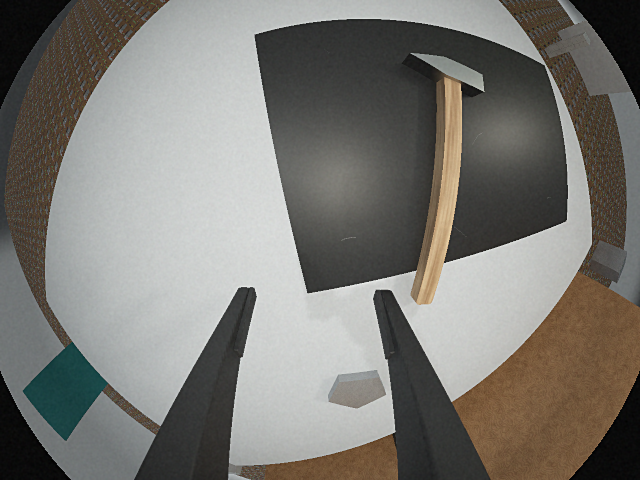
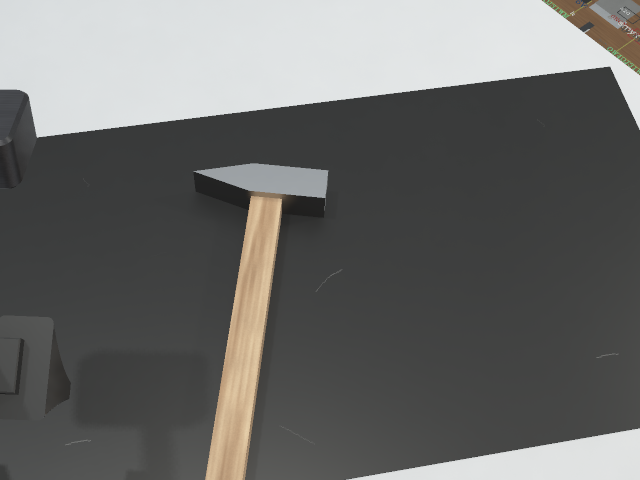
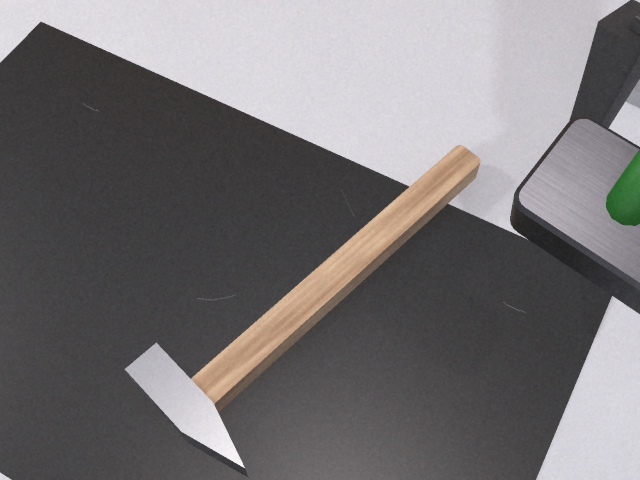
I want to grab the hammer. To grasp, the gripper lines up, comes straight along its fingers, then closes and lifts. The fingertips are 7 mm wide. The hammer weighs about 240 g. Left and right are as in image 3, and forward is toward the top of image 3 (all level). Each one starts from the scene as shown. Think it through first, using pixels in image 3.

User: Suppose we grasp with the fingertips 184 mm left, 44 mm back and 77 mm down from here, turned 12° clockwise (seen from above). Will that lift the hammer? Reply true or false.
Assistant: Open fingertips: (191, 362) and (253, 453)
Their height above the table: 3 mm
Way in: clear.
The fingers overlap it by 14 mm from their tips.
Width at the pads: 19 mm
Once gripped, the pads press on it about 5° from head-on.
Weight: about 240 g
Center of mass: (210, 383)
The pads can hold that.
Answer: true

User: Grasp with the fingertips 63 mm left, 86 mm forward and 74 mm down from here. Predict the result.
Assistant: Open fingertips: (399, 163) and (479, 219)
Their height above the table: 6 mm
Way in: clear.
The fingers overlap it by 11 mm from their tips.
Width at the pads: 18 mm
Once gripped, the pads press on it about 5° from head-on.
Weight: about 240 g
Center of mass: (210, 383)
That's more twist than the pads can resist.
Answer: It swings in the fingers, since they grip too far from its center of mass.

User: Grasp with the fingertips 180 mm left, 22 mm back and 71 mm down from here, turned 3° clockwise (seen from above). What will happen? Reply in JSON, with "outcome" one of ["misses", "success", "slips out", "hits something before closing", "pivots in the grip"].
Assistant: Open fingertips: (192, 324) and (268, 401)
Their height above the table: 9 mm
Way in: clear.
The fingers overlap it by 8 mm from their tips.
Width at the pads: 18 mm
Once gripped, the pads press on it head-on.
Weight: about 240 g
Center of mass: (210, 383)
The pads can hold that.
Answer: {"outcome": "success"}

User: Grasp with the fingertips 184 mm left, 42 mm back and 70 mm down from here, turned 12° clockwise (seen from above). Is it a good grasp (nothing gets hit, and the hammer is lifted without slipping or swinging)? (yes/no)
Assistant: Open fingertips: (189, 352) and (252, 444)
Their height above the table: 10 mm
Way in: clear.
The fingers overlap it by 7 mm from their tips.
Width at the pads: 19 mm
Once gripped, the pads press on it about 5° from head-on.
Weight: about 240 g
Center of mass: (210, 383)
The pads can hold that.
Answer: yes
